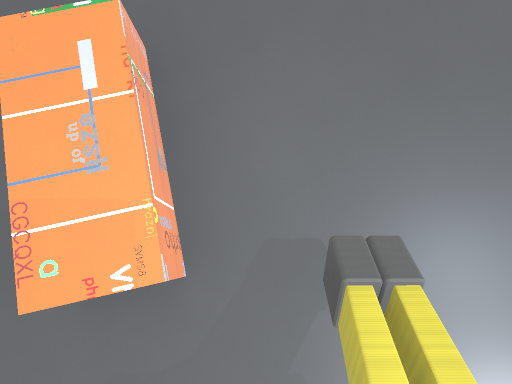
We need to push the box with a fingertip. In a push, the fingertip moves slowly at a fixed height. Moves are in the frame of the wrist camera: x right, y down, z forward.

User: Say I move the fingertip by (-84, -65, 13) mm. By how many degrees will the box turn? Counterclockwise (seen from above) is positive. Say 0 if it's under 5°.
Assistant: 23

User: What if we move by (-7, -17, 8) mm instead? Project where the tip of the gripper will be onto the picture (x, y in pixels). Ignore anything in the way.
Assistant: (325, 194)
